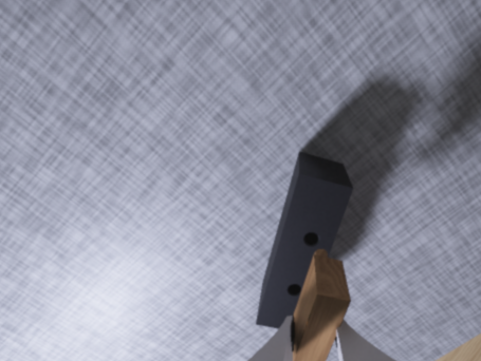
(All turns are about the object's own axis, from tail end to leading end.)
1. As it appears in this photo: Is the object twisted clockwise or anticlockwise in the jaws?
clockwise
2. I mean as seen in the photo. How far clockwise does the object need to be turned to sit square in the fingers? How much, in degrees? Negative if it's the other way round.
-21
